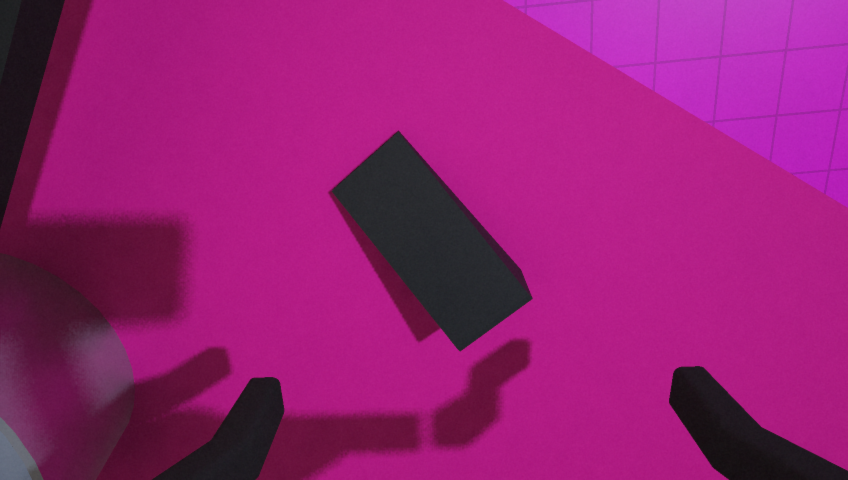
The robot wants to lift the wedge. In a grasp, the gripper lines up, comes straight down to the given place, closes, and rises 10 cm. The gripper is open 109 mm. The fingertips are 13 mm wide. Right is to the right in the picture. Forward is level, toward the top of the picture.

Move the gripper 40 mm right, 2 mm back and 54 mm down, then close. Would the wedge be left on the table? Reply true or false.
true

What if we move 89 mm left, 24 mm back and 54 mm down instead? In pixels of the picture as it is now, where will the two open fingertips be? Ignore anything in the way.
(101, 360) and (374, 353)

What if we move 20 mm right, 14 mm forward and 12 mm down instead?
(357, 330) and (731, 320)

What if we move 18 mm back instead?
(288, 447) and (660, 439)

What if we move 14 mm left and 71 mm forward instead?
(196, 148) and (663, 131)

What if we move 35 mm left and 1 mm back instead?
(159, 399) and (544, 389)

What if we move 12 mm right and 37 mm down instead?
(345, 329) and (660, 320)
